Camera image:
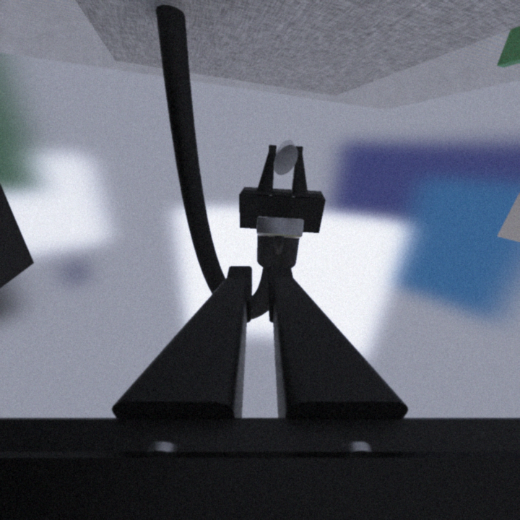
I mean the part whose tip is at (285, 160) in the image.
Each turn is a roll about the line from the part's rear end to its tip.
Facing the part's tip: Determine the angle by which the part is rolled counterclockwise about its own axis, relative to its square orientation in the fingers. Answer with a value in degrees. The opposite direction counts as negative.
-30

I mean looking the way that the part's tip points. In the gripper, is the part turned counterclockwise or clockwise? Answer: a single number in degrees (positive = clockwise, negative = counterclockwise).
-30
